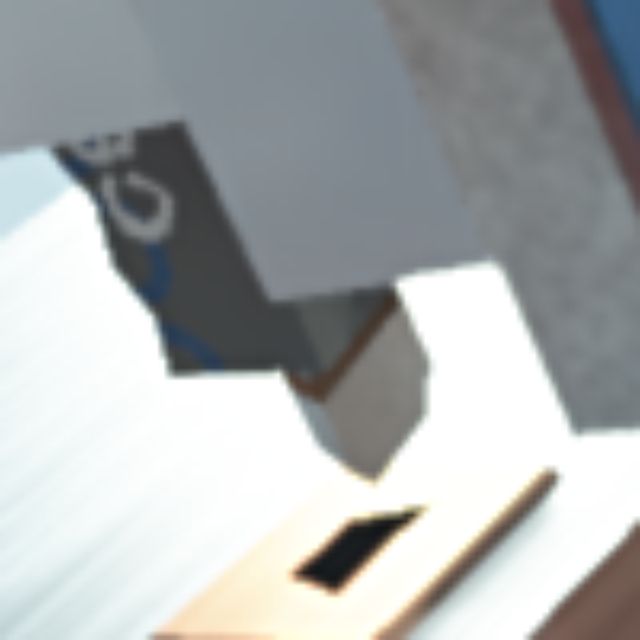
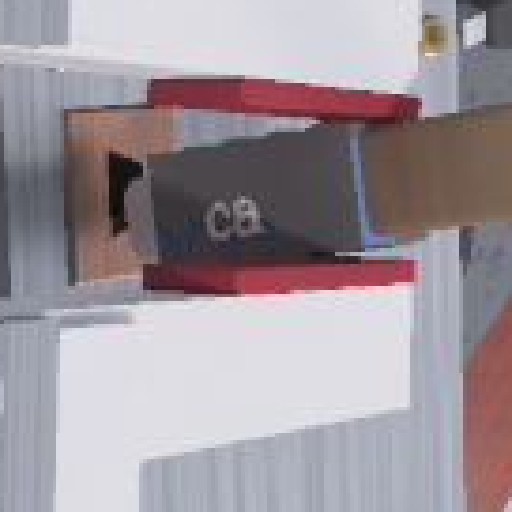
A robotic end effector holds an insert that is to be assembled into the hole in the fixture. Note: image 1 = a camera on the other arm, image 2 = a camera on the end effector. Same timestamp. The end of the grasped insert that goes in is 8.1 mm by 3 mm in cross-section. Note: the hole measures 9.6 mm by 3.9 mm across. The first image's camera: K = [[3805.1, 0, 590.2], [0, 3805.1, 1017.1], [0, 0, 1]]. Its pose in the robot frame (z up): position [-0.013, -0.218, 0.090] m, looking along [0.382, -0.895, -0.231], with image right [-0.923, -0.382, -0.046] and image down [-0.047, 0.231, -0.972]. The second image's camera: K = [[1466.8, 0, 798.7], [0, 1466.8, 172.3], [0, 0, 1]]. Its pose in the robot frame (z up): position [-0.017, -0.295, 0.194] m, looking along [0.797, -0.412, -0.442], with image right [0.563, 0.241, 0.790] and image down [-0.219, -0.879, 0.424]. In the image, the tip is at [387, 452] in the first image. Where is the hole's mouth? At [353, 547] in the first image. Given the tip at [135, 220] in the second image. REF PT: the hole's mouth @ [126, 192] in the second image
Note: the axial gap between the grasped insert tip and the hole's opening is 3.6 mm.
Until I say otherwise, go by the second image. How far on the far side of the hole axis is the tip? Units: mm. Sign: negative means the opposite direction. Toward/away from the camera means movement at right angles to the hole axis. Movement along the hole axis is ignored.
-1
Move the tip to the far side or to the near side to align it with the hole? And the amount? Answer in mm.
Far side, 1 mm
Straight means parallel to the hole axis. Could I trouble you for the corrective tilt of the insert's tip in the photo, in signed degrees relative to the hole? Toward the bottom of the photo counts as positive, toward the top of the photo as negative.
-11°
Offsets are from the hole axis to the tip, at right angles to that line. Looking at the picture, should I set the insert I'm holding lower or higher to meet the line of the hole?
higher
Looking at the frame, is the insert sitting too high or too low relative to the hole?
Too low
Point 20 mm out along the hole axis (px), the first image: [237, 138]
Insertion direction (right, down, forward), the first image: [0.22, 0.83, 0.51]
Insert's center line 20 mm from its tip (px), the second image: [270, 199]
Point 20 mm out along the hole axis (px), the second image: [251, 209]
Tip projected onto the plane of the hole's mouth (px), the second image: [114, 217]
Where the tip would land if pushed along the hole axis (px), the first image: [406, 523]
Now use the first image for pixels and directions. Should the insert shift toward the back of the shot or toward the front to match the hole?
Toward the front
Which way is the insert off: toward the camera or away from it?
Away from the camera, 1 mm.
